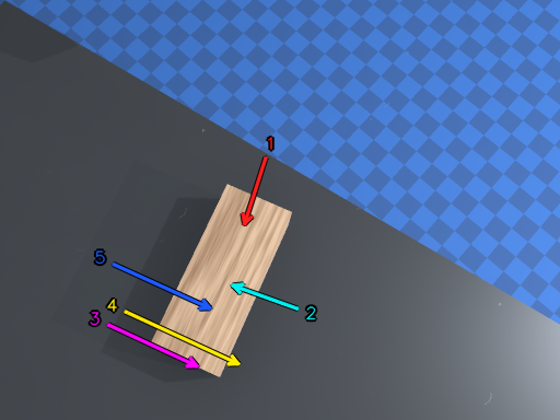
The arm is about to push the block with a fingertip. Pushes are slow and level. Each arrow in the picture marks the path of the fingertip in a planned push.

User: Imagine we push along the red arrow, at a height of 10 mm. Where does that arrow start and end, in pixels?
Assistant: From (265, 157) to (244, 223)

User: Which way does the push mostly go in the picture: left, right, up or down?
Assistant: down

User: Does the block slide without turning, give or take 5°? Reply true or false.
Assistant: true
